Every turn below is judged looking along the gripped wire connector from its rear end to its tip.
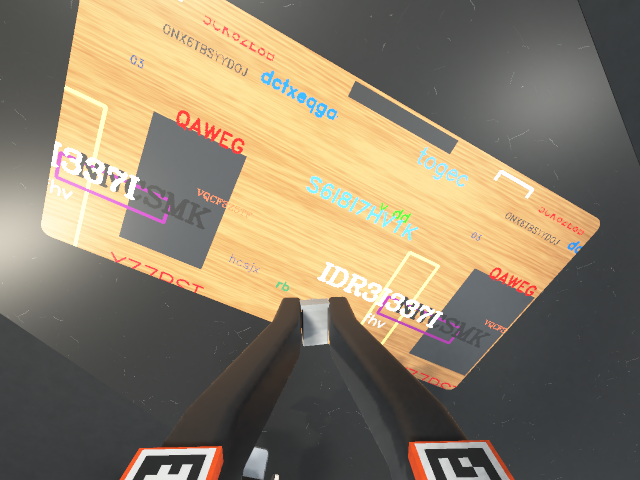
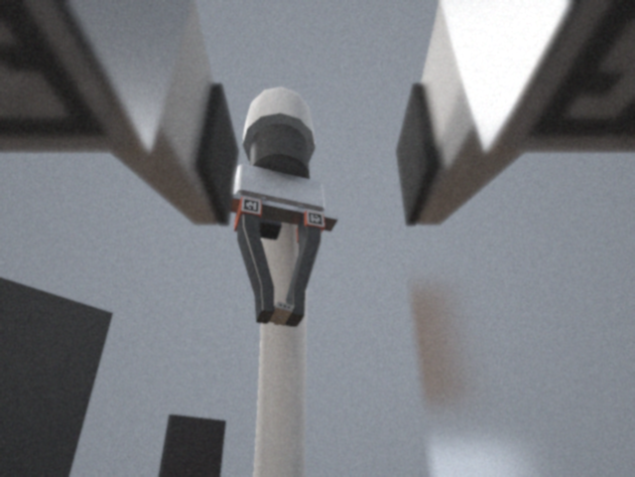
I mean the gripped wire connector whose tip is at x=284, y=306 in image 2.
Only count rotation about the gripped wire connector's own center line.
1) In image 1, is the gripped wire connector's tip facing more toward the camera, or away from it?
Away

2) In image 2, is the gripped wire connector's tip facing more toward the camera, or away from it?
Toward

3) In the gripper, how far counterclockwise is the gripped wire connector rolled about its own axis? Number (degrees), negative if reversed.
9

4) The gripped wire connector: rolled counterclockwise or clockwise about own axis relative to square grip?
Counterclockwise
